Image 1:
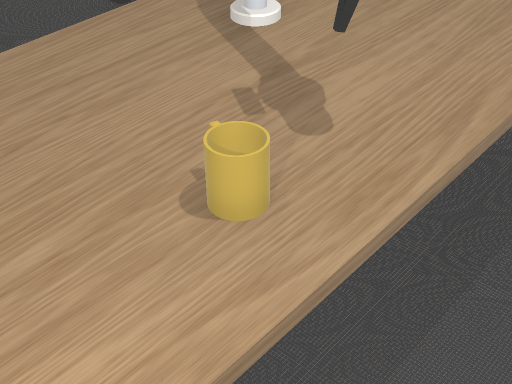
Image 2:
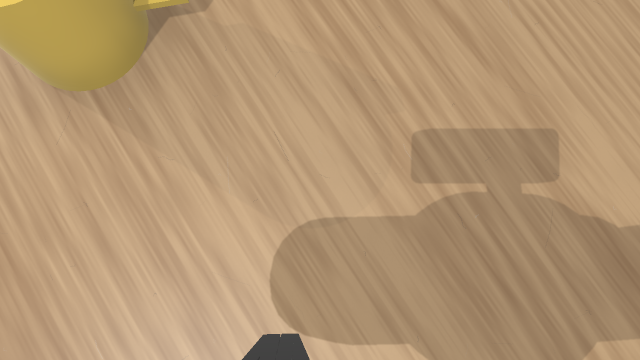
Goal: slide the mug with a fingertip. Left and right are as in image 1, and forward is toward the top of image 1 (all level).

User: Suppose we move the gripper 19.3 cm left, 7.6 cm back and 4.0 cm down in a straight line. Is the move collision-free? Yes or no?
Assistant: Yes
